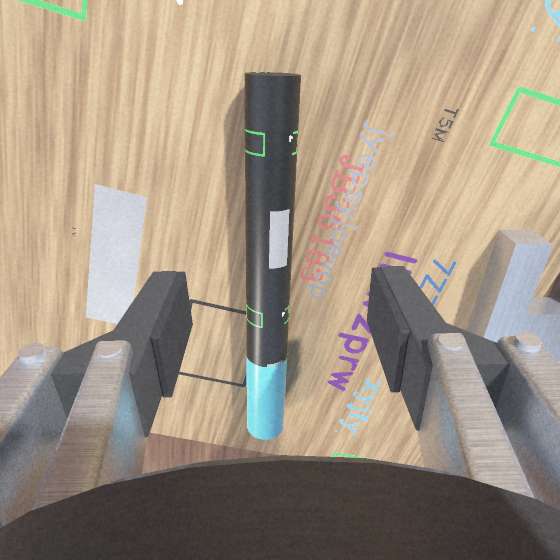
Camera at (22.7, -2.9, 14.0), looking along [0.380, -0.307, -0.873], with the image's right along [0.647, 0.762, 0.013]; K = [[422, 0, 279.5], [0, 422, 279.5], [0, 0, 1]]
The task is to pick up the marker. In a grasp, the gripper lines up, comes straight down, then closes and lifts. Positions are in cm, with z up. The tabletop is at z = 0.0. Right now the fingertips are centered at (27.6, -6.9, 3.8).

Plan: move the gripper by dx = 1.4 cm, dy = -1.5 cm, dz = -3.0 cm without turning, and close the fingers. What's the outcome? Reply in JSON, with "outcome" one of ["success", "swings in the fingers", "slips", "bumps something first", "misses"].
{"outcome": "success"}
